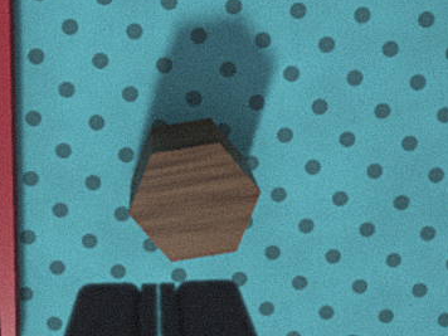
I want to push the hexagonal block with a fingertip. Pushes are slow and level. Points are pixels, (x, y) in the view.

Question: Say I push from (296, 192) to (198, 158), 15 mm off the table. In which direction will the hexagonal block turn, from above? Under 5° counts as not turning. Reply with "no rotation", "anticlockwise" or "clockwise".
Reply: anticlockwise
